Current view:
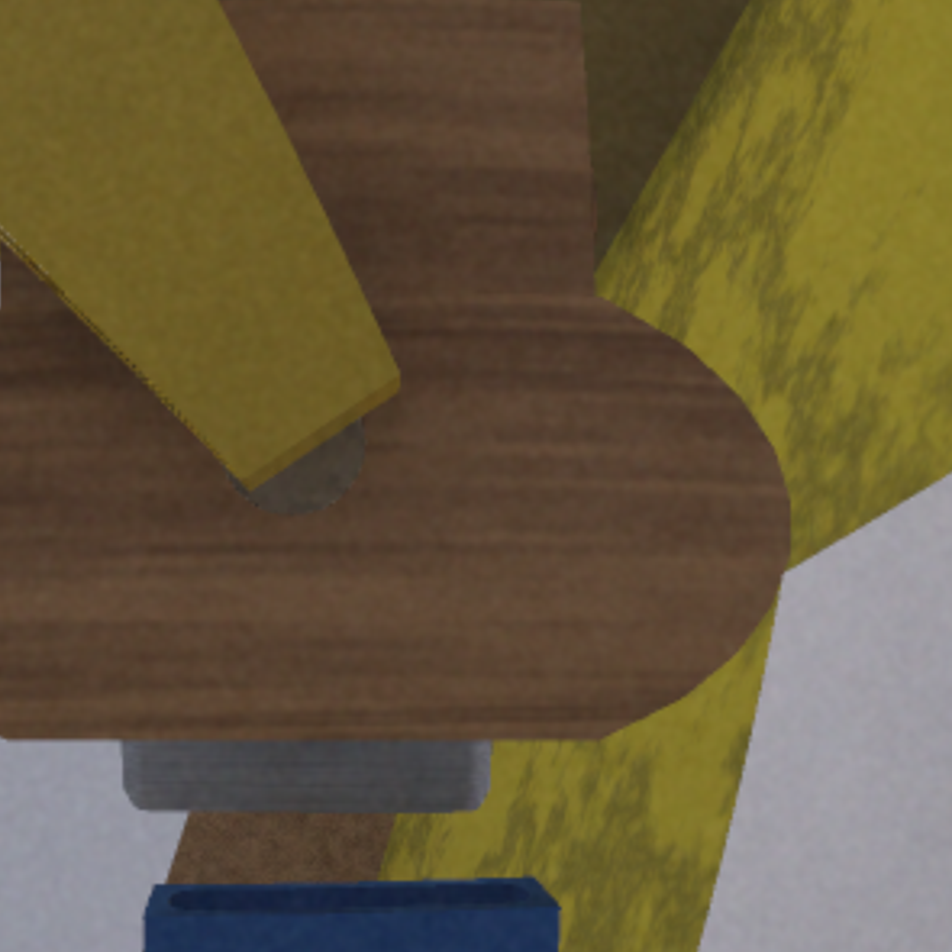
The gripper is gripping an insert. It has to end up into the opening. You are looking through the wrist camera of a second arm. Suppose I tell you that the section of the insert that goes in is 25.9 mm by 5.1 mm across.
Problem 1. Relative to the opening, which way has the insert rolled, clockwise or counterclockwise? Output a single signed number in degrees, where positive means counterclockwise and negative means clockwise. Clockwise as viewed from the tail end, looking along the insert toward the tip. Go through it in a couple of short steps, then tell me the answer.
Across its tip, its midline runs from (134, 801) to (479, 802)
Matched to the opening, that would run from (133, 805) to (477, 798)
So it's rolled about 4° clockwise
=> -4
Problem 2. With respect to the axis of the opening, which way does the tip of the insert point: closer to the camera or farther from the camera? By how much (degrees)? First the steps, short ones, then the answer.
If it were straight, the insert would be seen about 79° from end-on
It's seen about 73° from end-on
Its tail end leans 79 - 73 = 6° closer to the camera, so its tip points farther from the camera
=> 6° farther
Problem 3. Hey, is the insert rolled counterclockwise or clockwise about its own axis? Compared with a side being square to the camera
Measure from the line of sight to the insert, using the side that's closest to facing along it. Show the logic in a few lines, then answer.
Across its tip, its midline runs from (134, 801) to (479, 802)
Square to the camera, that would run from (133, 803) to (478, 800)
So it's rolled about 2° clockwise
=> clockwise
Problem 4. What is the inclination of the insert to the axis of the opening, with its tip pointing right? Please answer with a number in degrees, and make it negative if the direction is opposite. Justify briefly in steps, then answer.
Tip at (306, 802)
50 mm back along its center line: (295, 91)
If it were straight, that would be at (295, 114)
The difference has a component of 2.0 px right
At about 14.21 px/mm, that's 2.0 / 14.21 = 0.1 mm
Its tail end leans asin(0.1 / 50) = 0° that way
=> 0
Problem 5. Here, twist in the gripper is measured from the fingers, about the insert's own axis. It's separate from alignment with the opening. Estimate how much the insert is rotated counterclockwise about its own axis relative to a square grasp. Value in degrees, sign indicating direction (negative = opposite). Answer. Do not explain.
0
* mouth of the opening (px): (350, 897)
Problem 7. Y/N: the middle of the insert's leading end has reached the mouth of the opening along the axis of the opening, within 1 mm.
no
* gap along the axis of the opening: 7.0 mm
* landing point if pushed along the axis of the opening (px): (307, 897)
